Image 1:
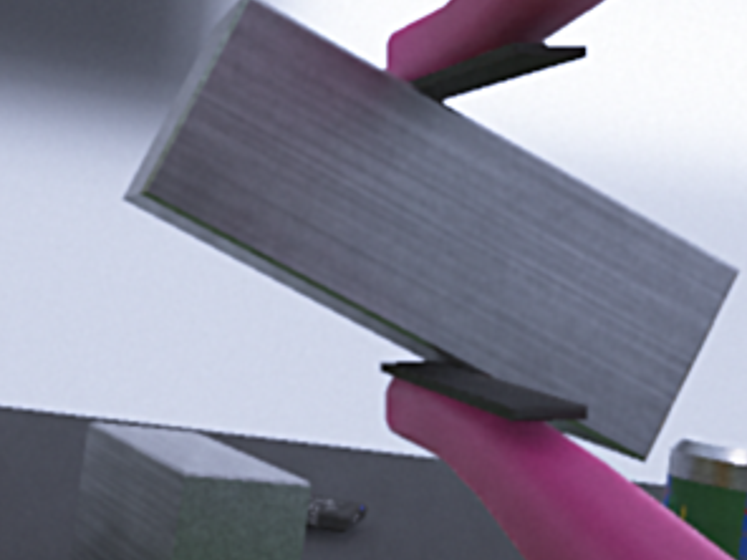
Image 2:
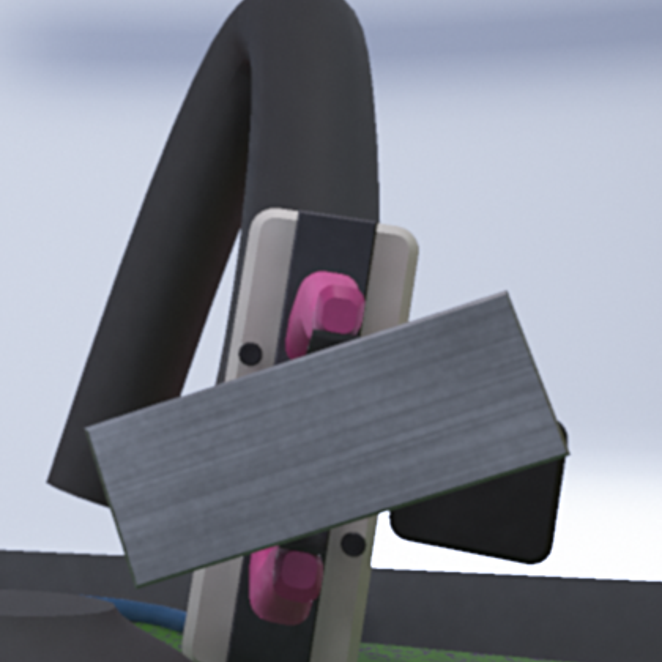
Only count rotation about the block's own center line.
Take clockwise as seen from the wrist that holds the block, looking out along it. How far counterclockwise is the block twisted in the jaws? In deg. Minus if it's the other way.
-28.0
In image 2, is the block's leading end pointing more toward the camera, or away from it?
Toward
